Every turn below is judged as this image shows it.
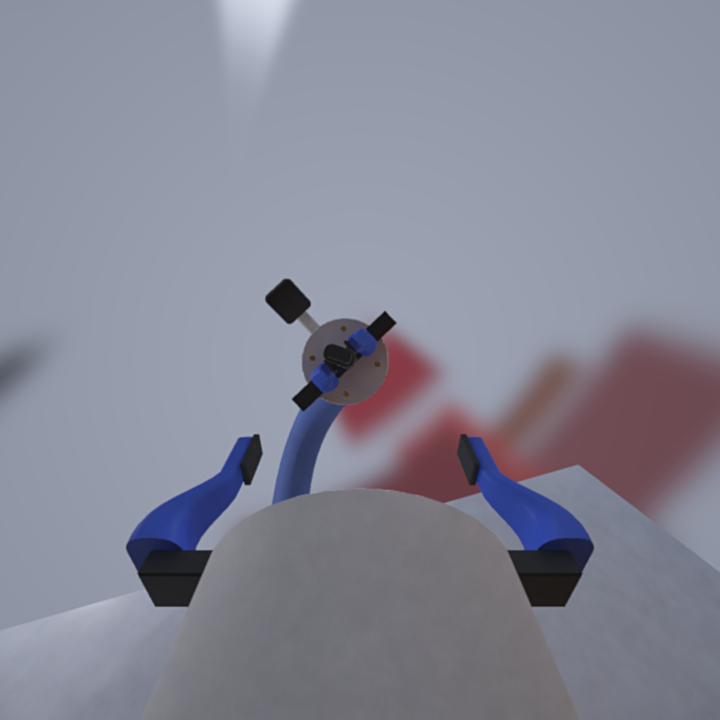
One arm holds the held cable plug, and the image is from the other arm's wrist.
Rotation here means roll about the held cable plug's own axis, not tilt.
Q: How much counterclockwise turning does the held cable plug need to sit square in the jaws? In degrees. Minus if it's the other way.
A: -27
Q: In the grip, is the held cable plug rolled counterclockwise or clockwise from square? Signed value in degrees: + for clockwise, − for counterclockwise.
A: -27
